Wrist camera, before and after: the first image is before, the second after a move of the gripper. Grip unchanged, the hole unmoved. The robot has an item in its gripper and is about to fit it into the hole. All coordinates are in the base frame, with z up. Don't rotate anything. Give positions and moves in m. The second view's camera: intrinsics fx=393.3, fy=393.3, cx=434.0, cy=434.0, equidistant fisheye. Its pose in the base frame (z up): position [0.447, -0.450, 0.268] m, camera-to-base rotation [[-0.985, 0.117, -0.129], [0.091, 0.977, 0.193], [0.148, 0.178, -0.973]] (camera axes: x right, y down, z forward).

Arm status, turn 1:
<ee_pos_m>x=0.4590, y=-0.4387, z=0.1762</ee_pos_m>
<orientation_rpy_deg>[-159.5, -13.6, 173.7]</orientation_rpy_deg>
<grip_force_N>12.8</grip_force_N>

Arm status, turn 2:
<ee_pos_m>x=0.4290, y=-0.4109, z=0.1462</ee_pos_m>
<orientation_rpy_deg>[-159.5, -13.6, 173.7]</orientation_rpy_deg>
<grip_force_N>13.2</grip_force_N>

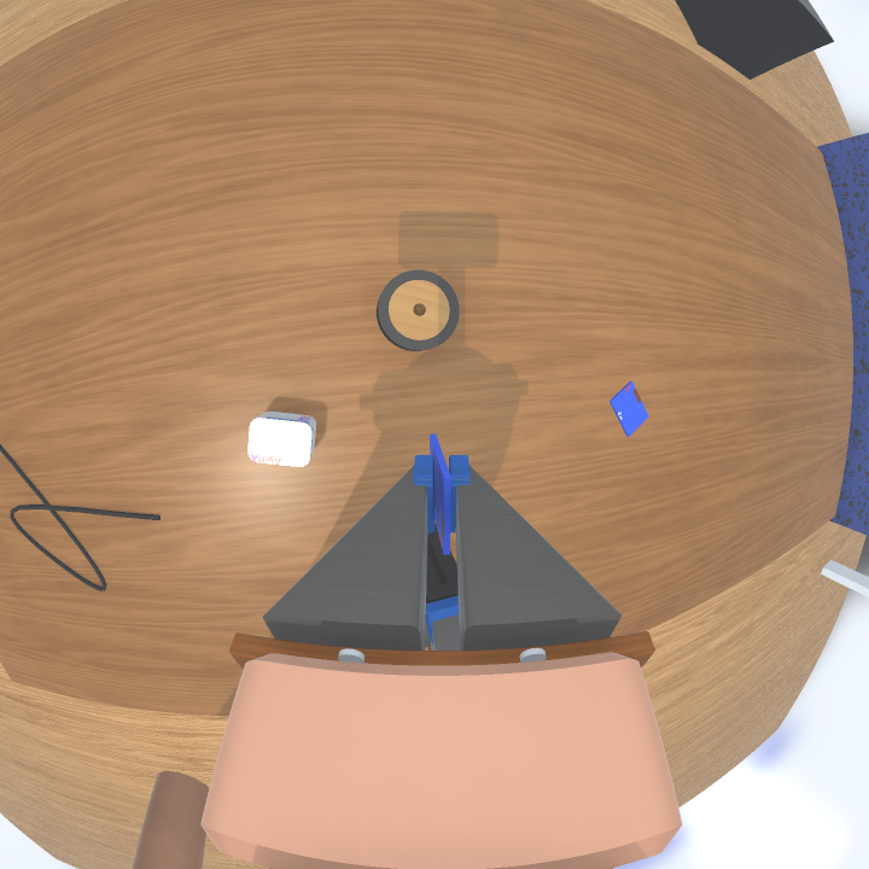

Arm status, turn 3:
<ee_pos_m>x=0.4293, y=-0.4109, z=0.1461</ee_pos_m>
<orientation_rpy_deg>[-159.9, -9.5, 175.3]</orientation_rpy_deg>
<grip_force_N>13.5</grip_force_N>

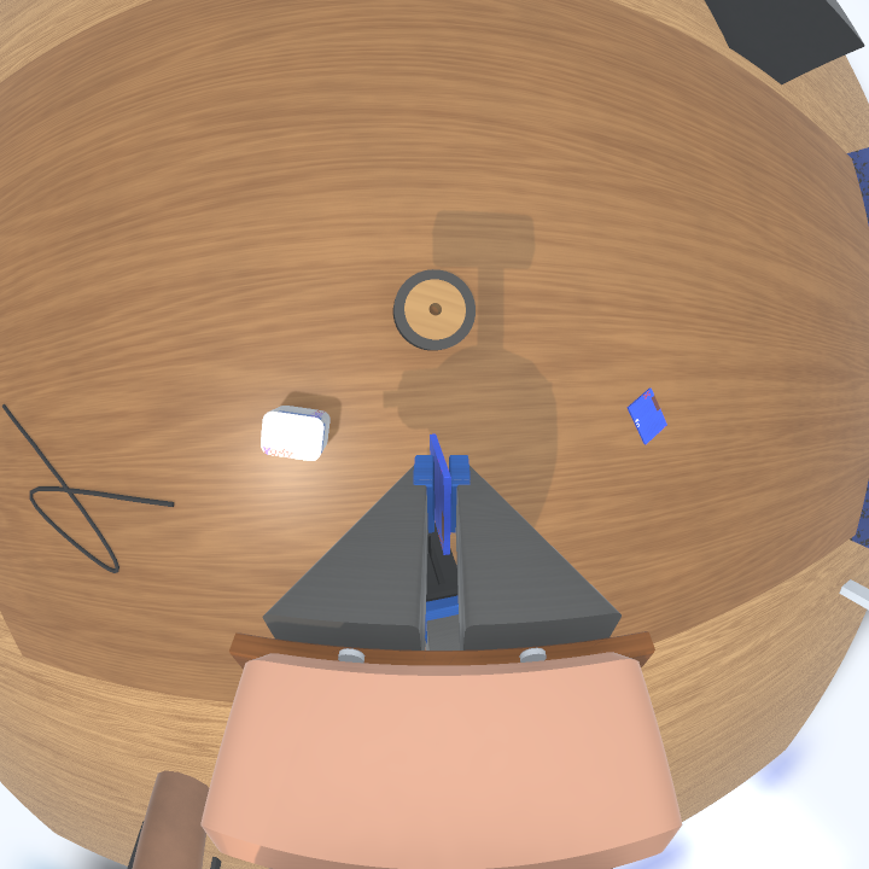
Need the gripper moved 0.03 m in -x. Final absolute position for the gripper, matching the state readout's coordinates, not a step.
x=0.3993, y=-0.4109, z=0.1461
